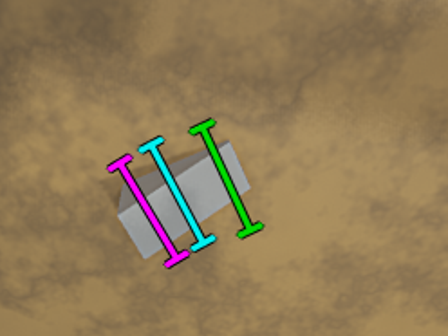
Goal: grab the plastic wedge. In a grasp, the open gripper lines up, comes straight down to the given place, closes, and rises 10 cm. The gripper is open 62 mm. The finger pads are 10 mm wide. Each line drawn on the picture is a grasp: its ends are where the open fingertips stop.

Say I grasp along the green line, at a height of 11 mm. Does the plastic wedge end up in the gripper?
No.
